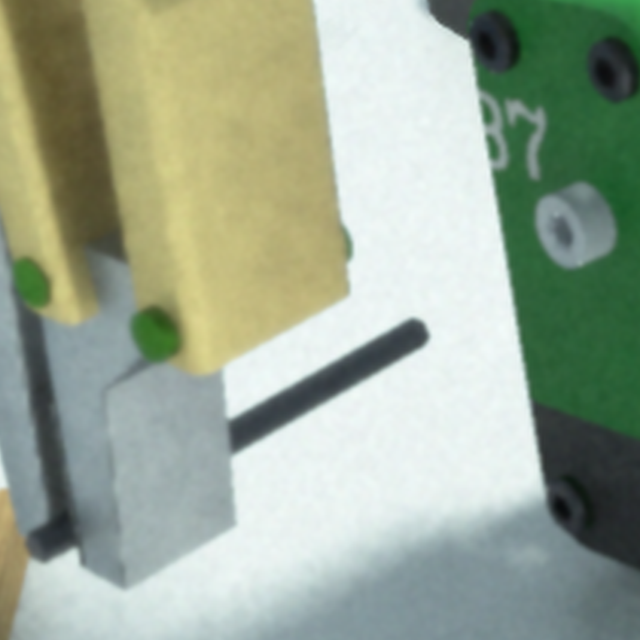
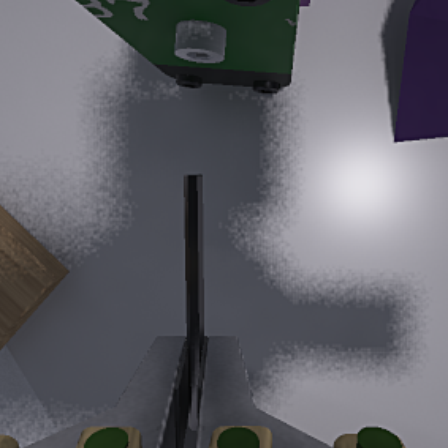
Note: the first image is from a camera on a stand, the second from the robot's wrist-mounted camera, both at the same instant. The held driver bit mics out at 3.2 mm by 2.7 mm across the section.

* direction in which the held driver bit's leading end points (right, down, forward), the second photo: [0.00, -0.99, -0.17]
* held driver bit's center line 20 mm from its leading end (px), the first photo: [263, 419]

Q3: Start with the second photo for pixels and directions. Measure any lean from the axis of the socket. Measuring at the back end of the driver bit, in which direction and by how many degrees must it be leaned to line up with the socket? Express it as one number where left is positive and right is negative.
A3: +6°

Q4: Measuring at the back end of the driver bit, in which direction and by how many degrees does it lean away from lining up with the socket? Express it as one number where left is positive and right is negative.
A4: -6°
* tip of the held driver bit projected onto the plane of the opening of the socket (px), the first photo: [564, 266]

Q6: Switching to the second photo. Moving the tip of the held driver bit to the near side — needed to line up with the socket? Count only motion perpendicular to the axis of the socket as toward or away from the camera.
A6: yes

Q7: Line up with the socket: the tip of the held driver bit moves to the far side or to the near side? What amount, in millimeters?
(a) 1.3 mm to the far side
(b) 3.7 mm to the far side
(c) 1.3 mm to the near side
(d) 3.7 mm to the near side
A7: d
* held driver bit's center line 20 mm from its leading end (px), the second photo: [194, 289]

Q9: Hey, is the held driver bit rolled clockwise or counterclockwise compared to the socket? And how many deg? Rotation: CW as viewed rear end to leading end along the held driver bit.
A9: 8° clockwise
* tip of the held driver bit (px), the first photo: [421, 330]
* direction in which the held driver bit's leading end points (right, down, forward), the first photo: [0.69, -0.41, 0.60]

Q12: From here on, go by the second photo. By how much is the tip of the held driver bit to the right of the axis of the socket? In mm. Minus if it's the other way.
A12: 0.6

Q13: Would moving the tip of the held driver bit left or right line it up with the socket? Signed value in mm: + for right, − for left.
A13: -0.6
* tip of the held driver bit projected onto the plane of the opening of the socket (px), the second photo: [202, 62]
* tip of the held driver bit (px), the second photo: [193, 174]

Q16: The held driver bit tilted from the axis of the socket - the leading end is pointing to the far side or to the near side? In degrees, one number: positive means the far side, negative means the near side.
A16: -1

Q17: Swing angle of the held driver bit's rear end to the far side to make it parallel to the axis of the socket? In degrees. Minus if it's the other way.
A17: -1
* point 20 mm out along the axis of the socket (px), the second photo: [188, 188]
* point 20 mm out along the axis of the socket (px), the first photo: [398, 302]
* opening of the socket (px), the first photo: [560, 231]
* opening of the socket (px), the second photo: [199, 56]

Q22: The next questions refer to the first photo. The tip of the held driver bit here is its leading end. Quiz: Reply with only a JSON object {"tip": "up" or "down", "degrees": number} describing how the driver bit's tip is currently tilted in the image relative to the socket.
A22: {"tip": "up", "degrees": 5}

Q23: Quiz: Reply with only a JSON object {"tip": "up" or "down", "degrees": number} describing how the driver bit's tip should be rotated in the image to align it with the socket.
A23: {"tip": "down", "degrees": 5}
